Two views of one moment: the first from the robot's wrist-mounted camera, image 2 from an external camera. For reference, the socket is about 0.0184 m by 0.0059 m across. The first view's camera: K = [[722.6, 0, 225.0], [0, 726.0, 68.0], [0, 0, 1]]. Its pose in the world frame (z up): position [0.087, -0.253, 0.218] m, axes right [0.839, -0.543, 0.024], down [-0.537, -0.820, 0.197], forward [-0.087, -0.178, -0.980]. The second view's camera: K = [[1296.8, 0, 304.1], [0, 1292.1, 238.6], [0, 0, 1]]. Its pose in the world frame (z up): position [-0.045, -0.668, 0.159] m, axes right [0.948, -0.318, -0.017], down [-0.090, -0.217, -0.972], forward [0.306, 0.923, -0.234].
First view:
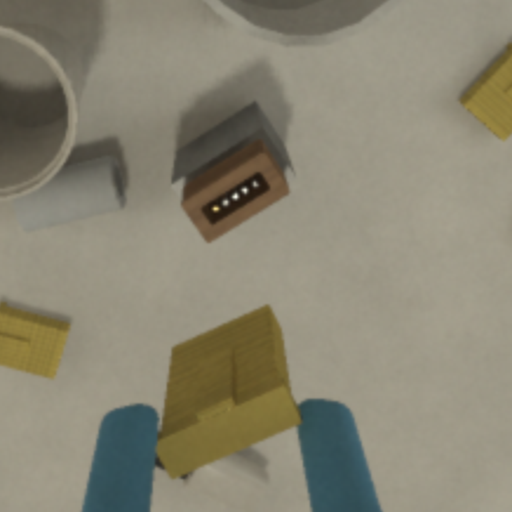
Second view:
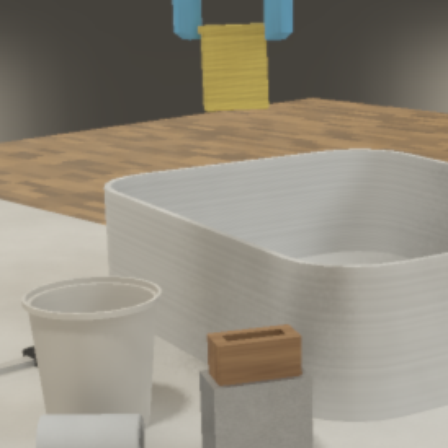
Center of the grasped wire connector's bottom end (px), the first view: (226, 338)
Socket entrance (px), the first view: (235, 198)
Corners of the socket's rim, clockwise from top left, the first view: (199, 208), (259, 170), (271, 188), (211, 226)
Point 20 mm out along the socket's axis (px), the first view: (238, 231)
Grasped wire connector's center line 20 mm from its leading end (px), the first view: (227, 414)
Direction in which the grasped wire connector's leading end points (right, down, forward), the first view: [0.00, -0.16, 0.99]
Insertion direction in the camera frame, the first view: [-0.02, -0.20, 0.98]
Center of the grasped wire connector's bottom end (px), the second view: (236, 109)
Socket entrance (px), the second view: (253, 335)
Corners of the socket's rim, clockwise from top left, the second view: (221, 335), (280, 328), (286, 334), (226, 341)
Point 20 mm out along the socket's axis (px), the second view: (252, 269)
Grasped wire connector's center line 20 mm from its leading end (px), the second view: (233, 38)
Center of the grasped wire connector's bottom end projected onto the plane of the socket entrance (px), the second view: (242, 332)
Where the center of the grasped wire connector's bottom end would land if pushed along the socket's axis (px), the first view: (220, 191)
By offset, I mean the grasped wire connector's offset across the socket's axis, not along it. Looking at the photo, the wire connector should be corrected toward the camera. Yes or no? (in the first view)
No
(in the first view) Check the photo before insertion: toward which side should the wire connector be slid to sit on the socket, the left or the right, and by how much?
The right, 4 mm
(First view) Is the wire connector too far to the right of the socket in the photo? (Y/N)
N
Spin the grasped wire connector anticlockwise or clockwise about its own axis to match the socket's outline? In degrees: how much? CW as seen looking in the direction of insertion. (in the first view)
Anticlockwise, 7°
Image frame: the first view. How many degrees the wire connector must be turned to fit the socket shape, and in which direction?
7° counterclockwise
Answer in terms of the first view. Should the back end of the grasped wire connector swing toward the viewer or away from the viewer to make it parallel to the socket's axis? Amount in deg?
Away, 2°
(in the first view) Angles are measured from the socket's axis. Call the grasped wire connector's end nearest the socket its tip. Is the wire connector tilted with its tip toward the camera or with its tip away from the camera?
It's tilted 2° with its tip away from the camera.
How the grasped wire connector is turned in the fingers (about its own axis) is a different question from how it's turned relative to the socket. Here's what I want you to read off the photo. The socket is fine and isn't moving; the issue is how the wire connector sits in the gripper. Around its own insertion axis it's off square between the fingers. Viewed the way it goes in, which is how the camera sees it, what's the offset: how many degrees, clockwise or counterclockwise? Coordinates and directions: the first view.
25 degrees counterclockwise
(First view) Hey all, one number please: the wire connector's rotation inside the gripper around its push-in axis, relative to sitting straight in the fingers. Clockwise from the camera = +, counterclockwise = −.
-25°
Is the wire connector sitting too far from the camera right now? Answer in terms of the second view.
Yes
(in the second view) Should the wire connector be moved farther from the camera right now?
No
